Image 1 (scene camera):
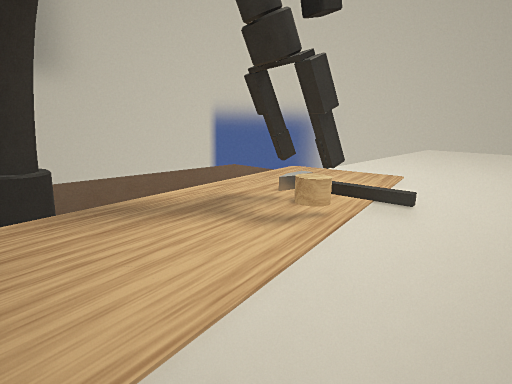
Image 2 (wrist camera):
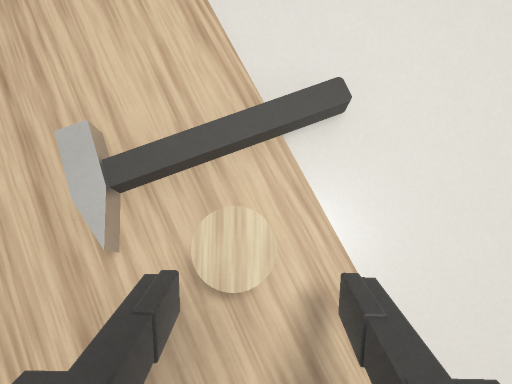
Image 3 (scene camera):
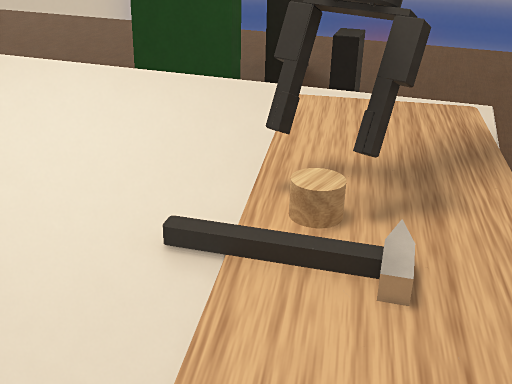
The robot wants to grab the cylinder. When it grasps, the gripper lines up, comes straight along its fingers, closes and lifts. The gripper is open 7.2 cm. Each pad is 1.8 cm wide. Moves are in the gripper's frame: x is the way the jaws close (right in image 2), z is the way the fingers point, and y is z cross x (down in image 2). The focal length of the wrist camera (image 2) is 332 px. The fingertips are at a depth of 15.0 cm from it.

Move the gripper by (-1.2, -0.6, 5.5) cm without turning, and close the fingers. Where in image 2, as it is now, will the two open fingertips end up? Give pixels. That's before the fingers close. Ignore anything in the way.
(181, 237) and (299, 239)

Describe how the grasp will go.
It's held firmly, and lifts cleanly.

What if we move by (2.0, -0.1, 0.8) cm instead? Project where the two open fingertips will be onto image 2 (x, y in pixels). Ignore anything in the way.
(225, 281) and (377, 283)
